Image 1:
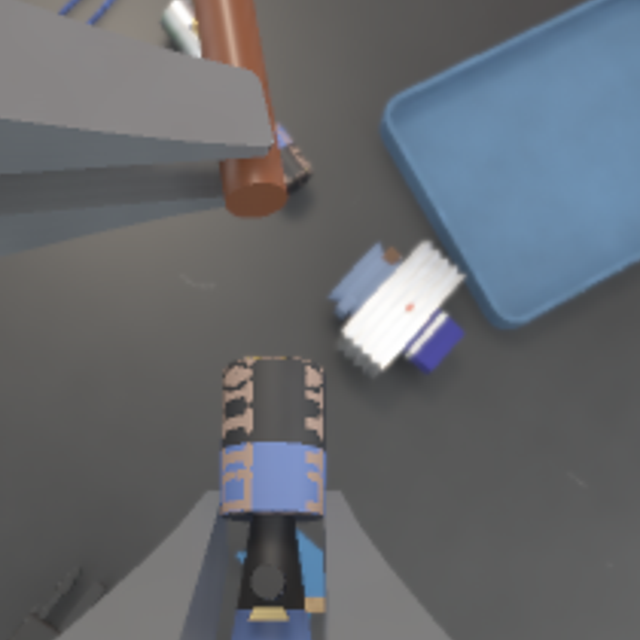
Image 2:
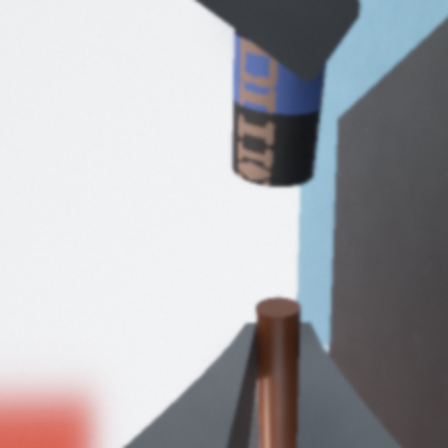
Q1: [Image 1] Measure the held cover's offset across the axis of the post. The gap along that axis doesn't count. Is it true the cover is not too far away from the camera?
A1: Yes

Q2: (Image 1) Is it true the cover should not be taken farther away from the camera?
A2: No

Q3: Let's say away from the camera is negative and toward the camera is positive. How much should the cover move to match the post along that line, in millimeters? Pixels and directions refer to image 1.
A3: -1.3 mm

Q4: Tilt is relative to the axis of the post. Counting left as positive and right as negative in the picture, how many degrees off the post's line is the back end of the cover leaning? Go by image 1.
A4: 10°

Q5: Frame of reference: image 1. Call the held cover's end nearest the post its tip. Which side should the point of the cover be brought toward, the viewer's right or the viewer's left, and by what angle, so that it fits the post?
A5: The viewer's left, 10°

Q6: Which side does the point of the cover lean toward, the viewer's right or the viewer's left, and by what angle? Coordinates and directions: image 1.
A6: The viewer's right, 10°

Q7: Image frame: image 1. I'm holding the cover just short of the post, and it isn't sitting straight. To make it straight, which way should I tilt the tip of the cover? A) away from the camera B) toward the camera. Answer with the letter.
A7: A

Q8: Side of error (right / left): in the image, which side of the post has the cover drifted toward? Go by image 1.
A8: Left

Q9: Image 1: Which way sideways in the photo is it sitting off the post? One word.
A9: left

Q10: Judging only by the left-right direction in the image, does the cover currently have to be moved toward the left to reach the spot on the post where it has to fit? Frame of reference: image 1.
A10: No
